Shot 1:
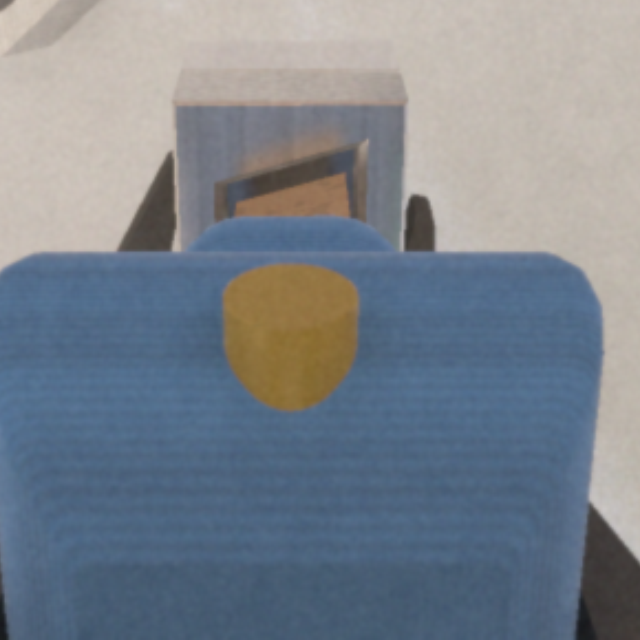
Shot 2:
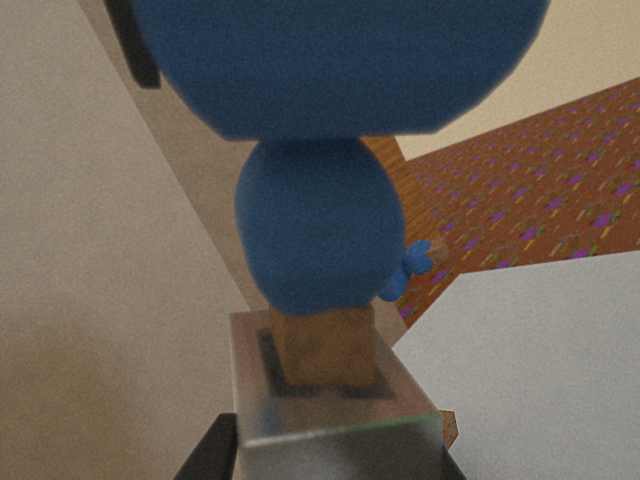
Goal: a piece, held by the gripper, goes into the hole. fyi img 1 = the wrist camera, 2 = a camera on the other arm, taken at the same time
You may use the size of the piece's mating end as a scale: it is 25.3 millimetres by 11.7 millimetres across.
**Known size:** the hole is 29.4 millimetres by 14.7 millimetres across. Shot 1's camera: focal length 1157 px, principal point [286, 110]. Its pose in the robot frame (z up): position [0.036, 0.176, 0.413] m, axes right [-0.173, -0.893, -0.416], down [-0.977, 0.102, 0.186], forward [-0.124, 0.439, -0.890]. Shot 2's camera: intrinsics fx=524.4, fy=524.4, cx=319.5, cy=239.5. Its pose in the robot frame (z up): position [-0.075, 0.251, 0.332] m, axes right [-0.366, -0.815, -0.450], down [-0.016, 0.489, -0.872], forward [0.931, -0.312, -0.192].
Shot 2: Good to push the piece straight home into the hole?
Yes. It's lined up and straight, so slide it straight in.
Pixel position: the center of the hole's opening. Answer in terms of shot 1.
[290, 272]
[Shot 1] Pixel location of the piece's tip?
[290, 273]
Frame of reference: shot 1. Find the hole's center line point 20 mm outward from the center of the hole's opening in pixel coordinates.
[290, 371]
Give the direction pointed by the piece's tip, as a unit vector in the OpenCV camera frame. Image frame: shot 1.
[0.00, -0.34, 0.94]
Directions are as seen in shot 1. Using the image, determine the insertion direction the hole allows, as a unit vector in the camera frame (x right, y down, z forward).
[0.00, -0.34, 0.94]
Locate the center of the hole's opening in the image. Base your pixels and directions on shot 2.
[314, 353]
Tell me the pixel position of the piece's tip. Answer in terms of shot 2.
[314, 352]
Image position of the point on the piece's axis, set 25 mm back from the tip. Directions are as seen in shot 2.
[310, 196]
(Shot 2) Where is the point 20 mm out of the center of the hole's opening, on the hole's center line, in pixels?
[311, 230]
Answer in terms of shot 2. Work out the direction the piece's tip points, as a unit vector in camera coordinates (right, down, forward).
[0.02, 0.97, 0.26]
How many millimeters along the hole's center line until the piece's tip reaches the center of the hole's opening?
0.1 mm
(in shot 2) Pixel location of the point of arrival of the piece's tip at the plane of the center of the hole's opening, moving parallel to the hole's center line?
[314, 353]
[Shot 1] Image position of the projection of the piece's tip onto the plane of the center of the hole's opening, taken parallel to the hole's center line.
[290, 272]
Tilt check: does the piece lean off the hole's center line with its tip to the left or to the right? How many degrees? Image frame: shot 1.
0 degrees
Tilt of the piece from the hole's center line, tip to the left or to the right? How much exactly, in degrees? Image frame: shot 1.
0 degrees
